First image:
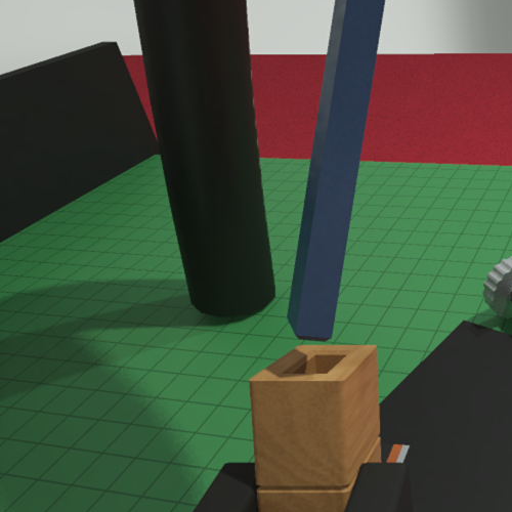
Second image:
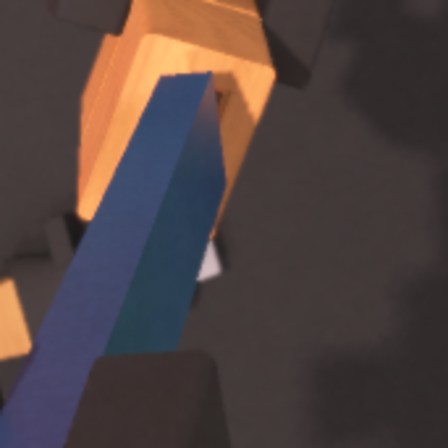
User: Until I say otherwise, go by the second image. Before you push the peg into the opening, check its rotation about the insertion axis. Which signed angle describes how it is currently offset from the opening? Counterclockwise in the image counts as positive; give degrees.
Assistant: +26°
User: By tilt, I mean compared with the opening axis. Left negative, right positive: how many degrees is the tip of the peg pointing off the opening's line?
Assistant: 11°
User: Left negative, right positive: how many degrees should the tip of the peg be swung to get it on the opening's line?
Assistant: -11°
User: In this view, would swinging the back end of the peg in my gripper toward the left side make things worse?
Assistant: Yes
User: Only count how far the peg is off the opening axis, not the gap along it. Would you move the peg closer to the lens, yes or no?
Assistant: No
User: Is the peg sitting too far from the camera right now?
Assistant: No
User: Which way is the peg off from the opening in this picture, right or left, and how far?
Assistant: Right, 2.3 mm
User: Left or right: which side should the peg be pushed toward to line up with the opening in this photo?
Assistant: left
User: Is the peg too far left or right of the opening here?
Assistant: right
